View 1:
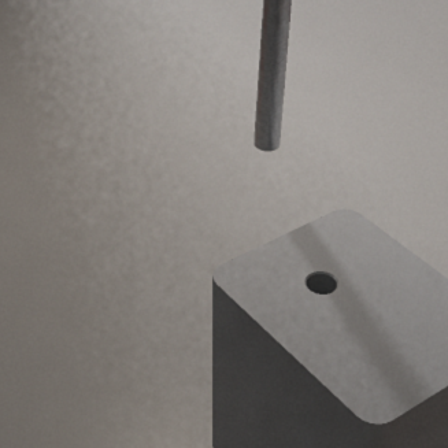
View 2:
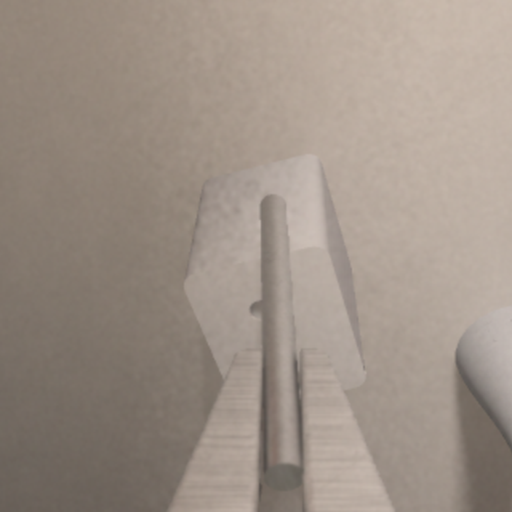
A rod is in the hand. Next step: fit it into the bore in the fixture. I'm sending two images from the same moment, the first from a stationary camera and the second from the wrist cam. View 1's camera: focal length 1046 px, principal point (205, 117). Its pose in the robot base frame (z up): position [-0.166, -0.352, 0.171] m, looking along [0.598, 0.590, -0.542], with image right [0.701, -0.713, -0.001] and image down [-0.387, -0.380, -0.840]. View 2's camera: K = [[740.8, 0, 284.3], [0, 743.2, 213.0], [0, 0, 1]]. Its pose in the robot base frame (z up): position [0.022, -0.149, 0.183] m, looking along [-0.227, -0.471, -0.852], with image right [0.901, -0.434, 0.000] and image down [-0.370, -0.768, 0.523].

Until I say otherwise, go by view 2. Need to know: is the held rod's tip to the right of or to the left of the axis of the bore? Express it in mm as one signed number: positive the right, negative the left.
1.8

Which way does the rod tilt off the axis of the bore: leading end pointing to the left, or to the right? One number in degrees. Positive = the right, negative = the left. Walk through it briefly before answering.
Leading end at (273, 205)
50 mm back along its center line: (279, 357)
If it were straight, that would be at (269, 357)
The difference has a component of 10.2 px to the right
At about 5.9 px/mm, that's 10.2 / 5.9 = 1.7 mm
Its tail end leans asin(1.7 / 50) = 2° that way, so its leading end points to the left
Answer: -2

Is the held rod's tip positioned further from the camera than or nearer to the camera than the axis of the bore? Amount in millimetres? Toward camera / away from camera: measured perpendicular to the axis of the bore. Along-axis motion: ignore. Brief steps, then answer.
View 2: leading end at (273, 205), bore at (261, 310)
View 1: leading end at (266, 144), bore at (321, 282)
Let g be the gap along the axis, d the offset away from view 2's camera, and s the offset to the right in view 2
s ≈ 1.8 mm
In view 2 it looks -23.7 mm out along the axis: 0.63 g + 0.78 d - 0.01 s = -23.7
In view 1 it looks 29.6 mm out along the axis: 0.75 g - 0.6 d + 0.29 s = 29.6
Solving: g = 8.8 mm, d = -37.5 mm
Answer: 37.5 mm nearer

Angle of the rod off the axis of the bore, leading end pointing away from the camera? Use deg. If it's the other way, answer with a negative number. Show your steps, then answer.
Leading end at (273, 205)
50 mm back along its center line: (279, 357)
If it were straight, that would be at (269, 357)
The difference has a component of 0.7 px nearer to the camera
At about 4.44 px/mm, that's 0.7 / 4.44 = 0.2 mm
Its tail end leans asin(0.2 / 50) = 0° that way
Answer: 0
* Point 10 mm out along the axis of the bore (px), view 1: (324, 244)
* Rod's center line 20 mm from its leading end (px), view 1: (272, 66)
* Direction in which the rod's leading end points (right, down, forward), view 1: [-0.03, 0.85, 0.53]
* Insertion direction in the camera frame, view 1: [0.00, 0.84, 0.54]
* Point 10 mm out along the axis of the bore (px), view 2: (260, 336)
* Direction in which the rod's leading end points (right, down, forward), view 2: [-0.03, -0.52, 0.85]
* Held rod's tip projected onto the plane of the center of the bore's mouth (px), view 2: (273, 186)
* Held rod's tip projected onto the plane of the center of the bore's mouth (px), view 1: (265, 175)

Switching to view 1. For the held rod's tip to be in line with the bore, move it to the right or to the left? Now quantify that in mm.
13.2 mm right

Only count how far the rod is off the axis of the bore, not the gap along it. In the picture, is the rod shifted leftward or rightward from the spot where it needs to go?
It's shifted leftward.

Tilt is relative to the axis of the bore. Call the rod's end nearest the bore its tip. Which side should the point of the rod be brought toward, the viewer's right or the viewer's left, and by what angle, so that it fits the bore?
The viewer's right, 2°

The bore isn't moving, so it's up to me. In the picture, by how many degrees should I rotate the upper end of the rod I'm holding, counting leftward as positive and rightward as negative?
2°
